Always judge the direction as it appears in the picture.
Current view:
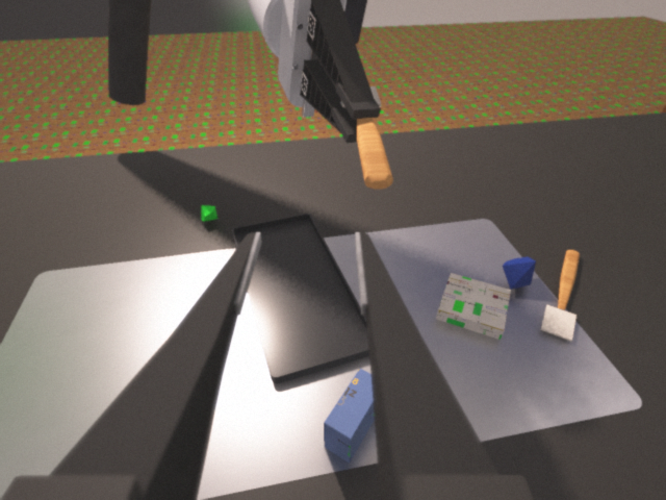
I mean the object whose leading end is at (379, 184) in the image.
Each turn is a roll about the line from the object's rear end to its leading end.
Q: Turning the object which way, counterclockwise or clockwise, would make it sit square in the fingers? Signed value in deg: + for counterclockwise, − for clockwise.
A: -11.5
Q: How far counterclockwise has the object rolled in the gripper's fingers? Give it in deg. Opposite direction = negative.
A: 11.5
